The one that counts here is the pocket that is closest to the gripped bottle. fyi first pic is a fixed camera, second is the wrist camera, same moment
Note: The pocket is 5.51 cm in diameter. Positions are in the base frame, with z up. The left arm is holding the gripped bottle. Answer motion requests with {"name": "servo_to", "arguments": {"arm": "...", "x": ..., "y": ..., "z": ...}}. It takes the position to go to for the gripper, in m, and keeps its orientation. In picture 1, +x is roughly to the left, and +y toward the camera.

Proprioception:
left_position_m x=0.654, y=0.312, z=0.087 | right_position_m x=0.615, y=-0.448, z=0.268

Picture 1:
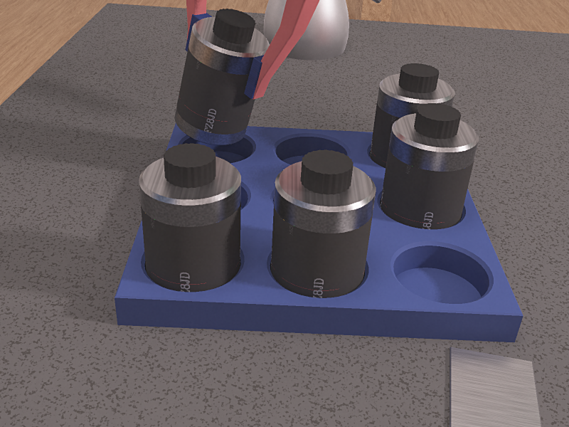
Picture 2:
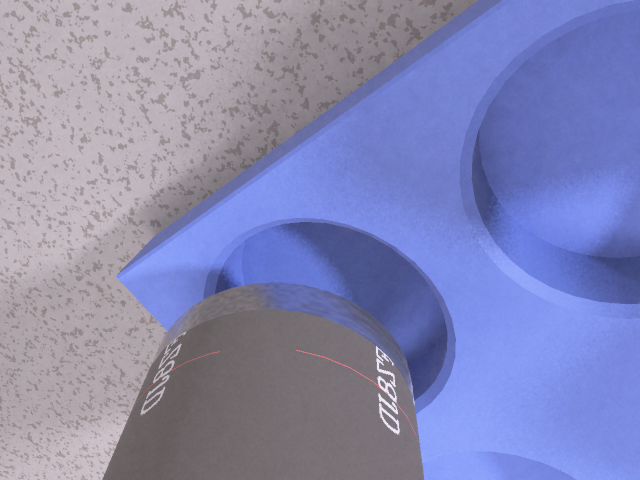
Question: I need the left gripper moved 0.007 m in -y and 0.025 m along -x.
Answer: {"name": "servo_to", "arguments": {"arm": "left", "x": 0.629, "y": 0.305, "z": 0.087}}
